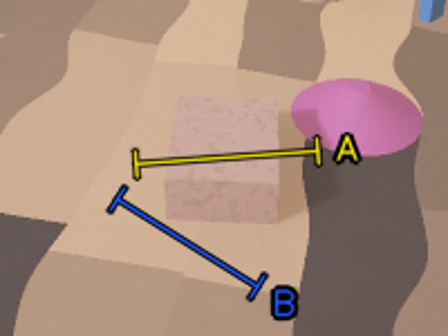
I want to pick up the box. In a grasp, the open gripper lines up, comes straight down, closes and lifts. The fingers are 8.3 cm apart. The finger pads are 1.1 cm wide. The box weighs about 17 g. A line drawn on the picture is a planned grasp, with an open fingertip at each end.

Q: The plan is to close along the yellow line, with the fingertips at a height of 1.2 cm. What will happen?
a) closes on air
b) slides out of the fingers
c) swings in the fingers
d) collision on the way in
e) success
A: e
